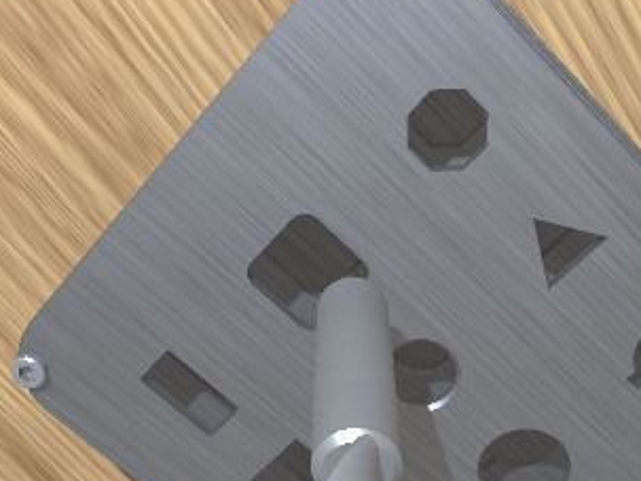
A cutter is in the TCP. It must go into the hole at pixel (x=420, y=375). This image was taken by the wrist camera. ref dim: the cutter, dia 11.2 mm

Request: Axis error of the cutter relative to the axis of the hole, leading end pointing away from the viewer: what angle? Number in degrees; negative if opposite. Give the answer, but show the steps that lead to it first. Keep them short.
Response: If it were straight, the cutter would be seen about 23° from end-on
It's seen about 25° from end-on
Its tail end leans 25 - 23 = 2° away from the viewer, so its leading end points toward the viewer
Final answer: -2
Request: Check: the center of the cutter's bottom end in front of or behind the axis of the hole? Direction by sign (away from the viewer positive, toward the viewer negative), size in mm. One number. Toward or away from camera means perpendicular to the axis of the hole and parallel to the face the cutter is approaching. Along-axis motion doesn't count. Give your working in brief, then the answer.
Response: Leading end at [352, 307], hole at [420, 375]
Gap along the axis ≈ 11.1 mm
Pushed straight in, it lands at [357, 281]
Its miss has a component of 88.7 px toward the viewer
Scale that way ≈ 5.36 px/mm
Offset = 88.7 / 5.36 = 16.5 mm
Final answer: -16.5
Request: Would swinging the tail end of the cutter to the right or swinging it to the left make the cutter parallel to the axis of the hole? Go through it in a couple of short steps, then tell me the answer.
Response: Leading end at [352, 307]
30 mm back along its center line: [355, 401]
If it were straight, that would be at [337, 394]
The difference has a component of 18.1 px to the right
At about 7.39 px/mm, that's 18.1 / 7.39 = 2.4 mm
Its tail end leans asin(2.4 / 30) = 5° that way, so its leading end points to the left
Final answer: Left
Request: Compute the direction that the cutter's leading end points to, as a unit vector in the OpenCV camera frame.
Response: [0.01, -0.56, 0.83]
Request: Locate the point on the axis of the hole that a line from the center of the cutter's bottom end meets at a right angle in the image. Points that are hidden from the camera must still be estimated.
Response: [419, 405]
